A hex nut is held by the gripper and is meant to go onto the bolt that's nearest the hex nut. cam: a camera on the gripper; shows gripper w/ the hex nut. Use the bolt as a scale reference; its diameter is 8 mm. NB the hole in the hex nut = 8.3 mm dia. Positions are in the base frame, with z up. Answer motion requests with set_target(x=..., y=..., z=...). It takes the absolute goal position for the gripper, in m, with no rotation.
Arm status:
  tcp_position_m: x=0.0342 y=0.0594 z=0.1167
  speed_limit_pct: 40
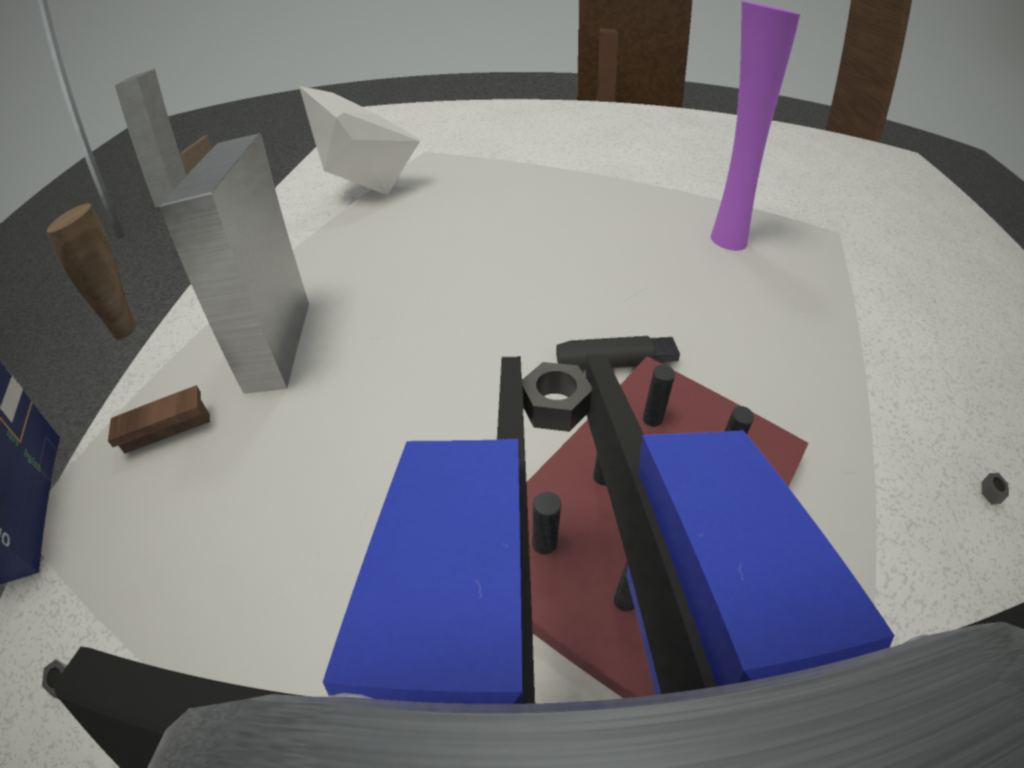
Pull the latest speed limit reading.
40%
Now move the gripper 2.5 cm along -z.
set_target(x=0.0342, y=0.0594, z=0.0917)
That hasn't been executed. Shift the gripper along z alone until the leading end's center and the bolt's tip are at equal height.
set_target(x=0.0342, y=0.0594, z=0.0759)
